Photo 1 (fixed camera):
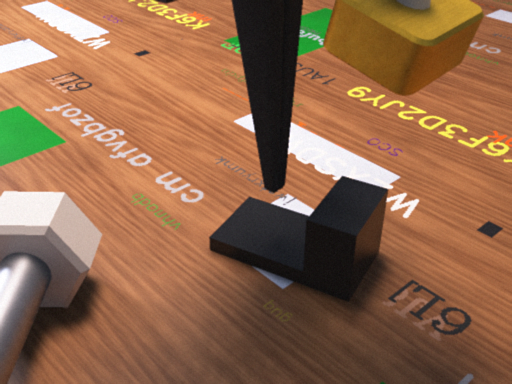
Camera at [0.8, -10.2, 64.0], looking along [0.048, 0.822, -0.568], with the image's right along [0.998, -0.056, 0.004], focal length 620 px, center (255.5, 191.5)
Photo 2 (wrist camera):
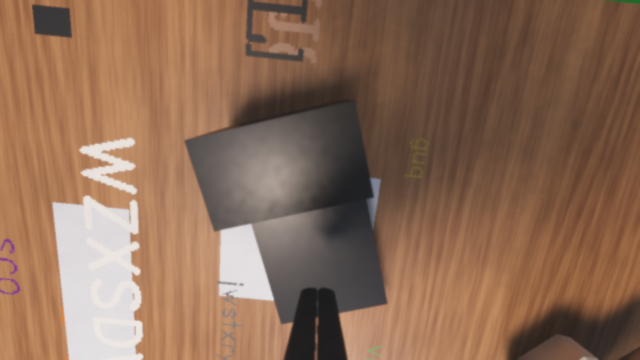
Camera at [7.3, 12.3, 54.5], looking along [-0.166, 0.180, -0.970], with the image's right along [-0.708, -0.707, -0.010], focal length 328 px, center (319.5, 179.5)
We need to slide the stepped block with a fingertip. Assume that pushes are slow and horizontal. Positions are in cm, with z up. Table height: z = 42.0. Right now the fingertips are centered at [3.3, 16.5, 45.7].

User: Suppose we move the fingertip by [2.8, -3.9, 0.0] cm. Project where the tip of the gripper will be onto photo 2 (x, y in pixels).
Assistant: [347, 136]

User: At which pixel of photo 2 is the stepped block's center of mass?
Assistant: [300, 189]

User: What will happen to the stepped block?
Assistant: It slides, and turns counterclockwise by about 20° (seen from above).

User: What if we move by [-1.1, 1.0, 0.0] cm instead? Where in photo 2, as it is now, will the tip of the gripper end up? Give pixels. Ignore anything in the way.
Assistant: [320, 338]

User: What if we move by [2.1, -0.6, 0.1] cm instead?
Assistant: [281, 238]

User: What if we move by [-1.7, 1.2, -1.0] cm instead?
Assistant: [329, 329]

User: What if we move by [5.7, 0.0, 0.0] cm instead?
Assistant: [169, 163]
